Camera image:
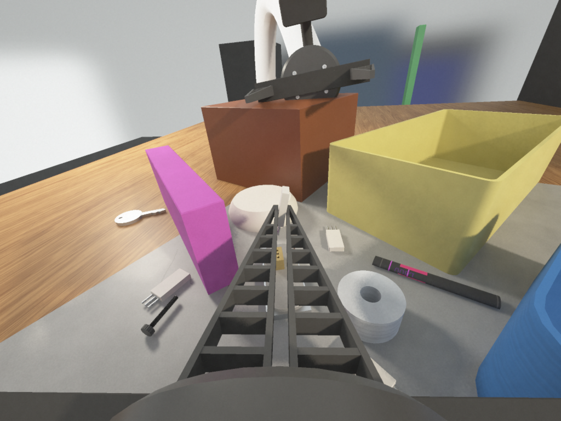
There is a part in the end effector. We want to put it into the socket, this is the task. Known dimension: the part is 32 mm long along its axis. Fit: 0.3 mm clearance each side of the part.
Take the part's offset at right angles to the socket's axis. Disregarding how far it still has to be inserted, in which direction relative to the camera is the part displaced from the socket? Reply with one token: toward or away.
away

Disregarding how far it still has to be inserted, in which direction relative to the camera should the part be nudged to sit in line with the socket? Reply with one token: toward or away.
toward

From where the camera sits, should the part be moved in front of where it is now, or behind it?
in front

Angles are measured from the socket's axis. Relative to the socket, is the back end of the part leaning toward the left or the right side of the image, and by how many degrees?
Toward the right side, 12.8 degrees

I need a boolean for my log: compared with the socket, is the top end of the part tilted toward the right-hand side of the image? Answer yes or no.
yes

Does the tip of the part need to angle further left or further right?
Further right

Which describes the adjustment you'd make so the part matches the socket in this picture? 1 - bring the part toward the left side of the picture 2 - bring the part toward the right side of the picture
1

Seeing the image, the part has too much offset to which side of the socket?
The right
